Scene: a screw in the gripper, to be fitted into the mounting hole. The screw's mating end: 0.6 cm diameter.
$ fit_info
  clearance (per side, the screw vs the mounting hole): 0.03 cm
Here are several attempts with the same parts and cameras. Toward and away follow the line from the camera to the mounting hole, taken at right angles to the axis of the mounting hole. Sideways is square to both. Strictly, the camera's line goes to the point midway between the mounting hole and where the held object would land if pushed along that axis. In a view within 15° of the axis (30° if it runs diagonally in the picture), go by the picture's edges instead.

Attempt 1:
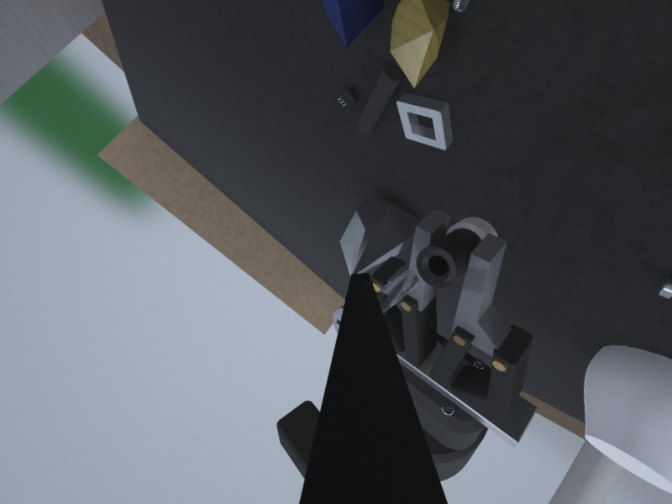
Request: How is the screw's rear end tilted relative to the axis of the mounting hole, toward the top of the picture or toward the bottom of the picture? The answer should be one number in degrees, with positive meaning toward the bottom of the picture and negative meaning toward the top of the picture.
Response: 3

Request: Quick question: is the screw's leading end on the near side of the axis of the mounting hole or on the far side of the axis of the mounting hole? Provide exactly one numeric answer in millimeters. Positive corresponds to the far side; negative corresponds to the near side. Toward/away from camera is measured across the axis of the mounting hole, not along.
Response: 10.0
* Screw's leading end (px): (410, 278)
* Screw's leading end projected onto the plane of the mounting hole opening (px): (411, 278)

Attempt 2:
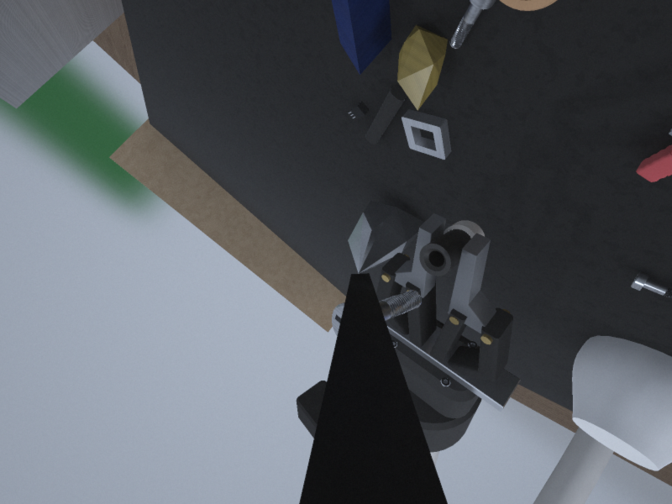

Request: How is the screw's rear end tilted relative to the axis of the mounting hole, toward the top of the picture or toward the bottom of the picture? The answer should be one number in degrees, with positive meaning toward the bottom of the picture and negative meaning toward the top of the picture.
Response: -10

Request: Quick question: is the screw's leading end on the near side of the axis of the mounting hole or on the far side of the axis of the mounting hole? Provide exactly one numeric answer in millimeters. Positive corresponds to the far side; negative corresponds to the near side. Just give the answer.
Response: -3.6
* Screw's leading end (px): (414, 298)
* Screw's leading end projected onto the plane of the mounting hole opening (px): (452, 269)

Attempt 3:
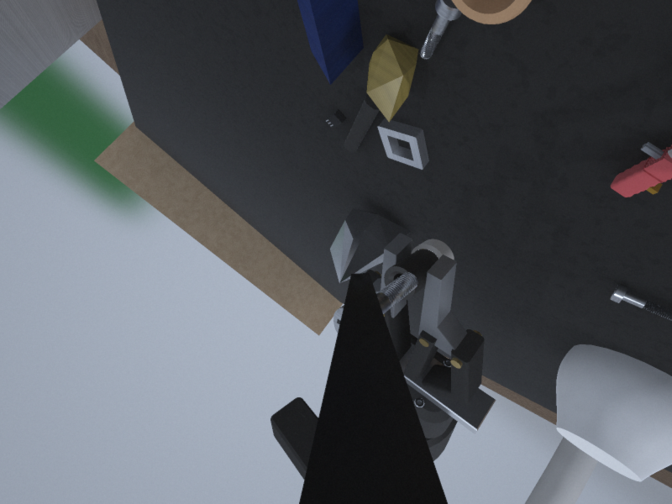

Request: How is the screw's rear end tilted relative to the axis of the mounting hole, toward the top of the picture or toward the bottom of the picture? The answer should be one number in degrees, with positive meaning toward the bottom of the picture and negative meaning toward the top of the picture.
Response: 2

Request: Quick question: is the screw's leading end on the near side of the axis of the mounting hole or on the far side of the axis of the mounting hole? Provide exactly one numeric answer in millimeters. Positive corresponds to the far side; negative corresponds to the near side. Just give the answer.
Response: -12.9
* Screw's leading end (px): (409, 280)
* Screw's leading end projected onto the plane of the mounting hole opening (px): (424, 269)

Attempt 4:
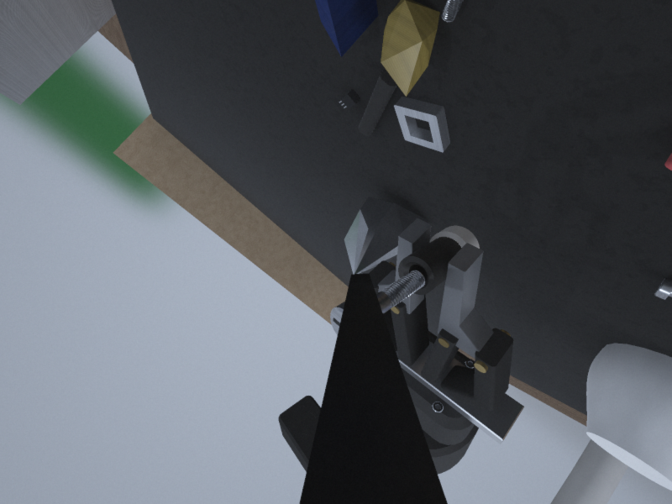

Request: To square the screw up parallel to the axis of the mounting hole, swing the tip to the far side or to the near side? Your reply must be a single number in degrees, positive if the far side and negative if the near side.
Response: 6

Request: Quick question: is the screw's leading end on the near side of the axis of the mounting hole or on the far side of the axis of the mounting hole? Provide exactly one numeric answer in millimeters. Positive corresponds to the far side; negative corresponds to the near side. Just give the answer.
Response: -1.2
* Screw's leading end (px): (417, 278)
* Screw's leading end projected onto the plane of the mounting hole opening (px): (419, 277)

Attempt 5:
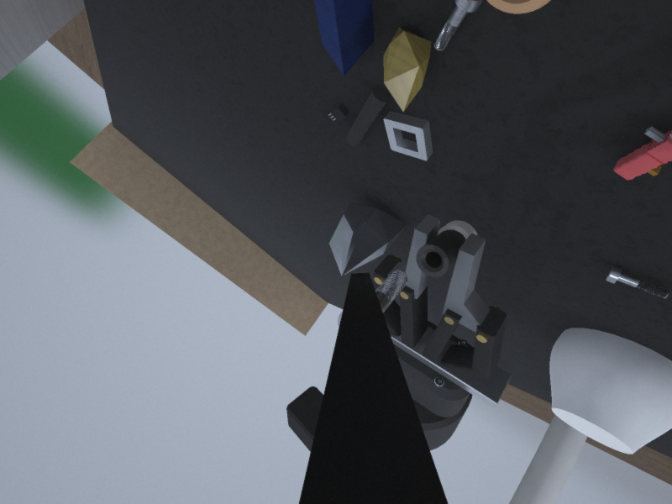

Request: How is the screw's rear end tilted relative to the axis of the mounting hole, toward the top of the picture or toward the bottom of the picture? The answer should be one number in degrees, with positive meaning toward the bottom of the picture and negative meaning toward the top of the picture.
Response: 6

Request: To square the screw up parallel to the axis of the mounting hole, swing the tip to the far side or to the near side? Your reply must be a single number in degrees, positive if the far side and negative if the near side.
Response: -5

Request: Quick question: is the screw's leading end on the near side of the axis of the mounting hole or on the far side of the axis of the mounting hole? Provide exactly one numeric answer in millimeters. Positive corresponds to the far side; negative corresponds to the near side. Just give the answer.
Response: -2.6
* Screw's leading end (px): (399, 277)
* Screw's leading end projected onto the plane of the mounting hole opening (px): (432, 252)

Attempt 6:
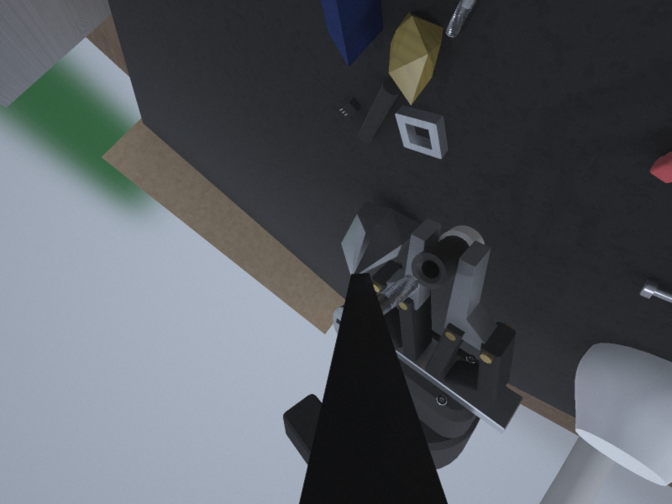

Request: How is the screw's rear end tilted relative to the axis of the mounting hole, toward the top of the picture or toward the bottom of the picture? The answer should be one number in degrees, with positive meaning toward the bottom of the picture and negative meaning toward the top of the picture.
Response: 0

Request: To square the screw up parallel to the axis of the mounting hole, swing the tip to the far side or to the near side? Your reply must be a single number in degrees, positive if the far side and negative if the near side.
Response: 0

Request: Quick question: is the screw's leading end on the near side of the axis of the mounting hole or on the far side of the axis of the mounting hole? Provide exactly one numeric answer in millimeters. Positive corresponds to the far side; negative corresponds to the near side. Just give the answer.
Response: 0.0
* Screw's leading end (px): (411, 282)
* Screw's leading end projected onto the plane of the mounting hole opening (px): (428, 270)

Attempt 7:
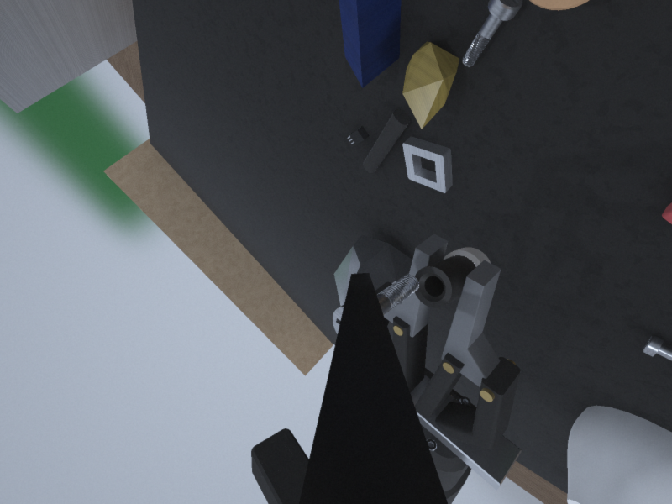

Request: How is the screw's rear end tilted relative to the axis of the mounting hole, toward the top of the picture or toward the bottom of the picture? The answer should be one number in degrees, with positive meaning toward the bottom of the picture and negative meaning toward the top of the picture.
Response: 8

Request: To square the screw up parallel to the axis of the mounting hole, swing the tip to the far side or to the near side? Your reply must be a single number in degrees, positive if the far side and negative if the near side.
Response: 5

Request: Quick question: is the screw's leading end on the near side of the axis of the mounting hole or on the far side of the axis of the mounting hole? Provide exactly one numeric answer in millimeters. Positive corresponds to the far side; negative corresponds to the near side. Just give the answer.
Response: 5.4
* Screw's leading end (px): (411, 282)
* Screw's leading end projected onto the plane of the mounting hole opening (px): (413, 282)

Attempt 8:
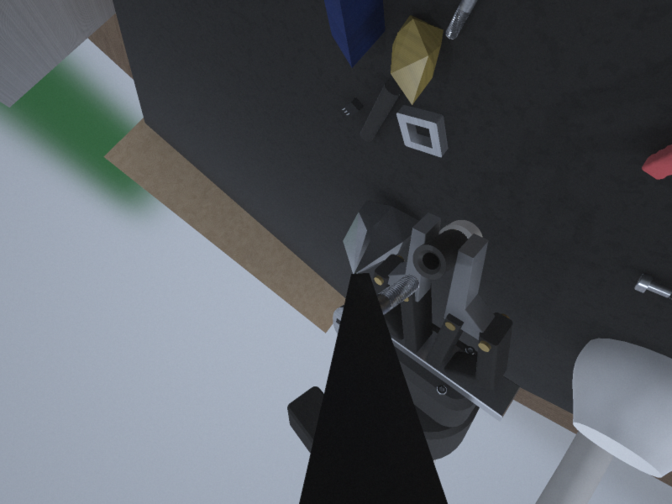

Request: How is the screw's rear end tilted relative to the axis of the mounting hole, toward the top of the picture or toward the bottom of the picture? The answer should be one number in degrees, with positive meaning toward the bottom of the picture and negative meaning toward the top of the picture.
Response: 0

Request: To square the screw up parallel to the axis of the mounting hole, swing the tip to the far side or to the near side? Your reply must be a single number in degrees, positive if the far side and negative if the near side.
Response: 0

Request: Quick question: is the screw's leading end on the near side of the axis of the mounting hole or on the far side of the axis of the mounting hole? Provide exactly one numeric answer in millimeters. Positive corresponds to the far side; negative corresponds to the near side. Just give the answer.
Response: -2.3
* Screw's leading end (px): (411, 282)
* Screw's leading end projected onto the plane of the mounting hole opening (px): (437, 264)
